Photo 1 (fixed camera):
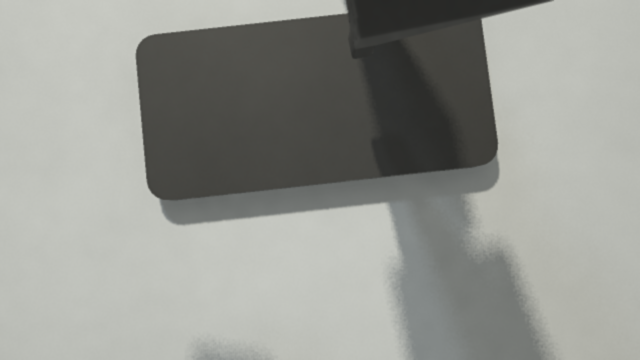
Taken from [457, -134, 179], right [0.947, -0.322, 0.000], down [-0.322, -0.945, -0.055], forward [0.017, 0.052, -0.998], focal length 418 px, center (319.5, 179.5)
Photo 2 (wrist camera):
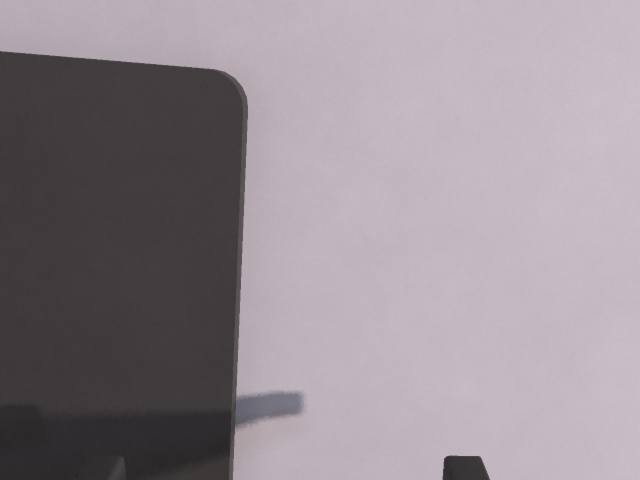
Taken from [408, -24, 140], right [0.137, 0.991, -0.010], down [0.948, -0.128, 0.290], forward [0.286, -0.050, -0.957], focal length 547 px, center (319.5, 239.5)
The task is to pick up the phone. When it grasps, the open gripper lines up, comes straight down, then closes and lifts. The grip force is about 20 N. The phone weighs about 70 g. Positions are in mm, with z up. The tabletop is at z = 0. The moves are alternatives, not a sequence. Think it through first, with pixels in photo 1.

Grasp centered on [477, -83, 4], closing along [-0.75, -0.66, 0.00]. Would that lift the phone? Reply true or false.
Open fingertips: [285, 148] and [370, 2]
Their height above the table: 4 mm
Way in: a finger hits the phone at [277, 144].
Answer: false

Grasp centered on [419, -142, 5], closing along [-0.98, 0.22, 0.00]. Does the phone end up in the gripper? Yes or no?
Open fingertips: [152, 260] and [327, 241]
Their height above the table: 5 mm
Way in: clear.
Between the pads: nothing. They close 22 mm to the side of it.
Answer: No
